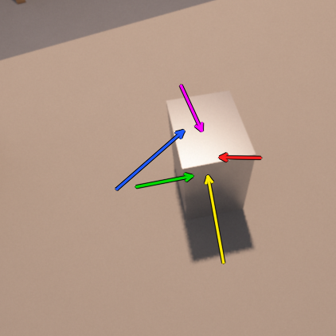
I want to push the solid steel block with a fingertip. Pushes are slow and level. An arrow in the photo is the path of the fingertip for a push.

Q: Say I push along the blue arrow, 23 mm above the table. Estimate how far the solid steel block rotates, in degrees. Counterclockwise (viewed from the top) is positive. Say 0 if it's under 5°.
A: -34
